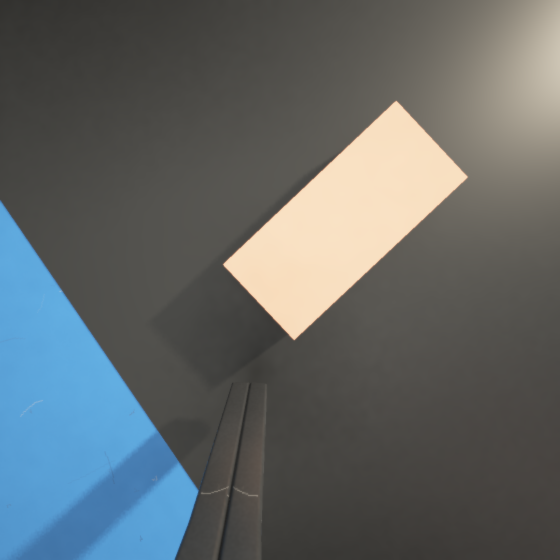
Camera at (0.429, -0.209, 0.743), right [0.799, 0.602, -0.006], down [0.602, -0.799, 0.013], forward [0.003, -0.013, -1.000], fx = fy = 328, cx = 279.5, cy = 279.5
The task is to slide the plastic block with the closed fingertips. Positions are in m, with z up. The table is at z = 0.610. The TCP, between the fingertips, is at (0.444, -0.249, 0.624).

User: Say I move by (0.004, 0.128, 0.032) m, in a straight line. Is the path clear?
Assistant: Yes
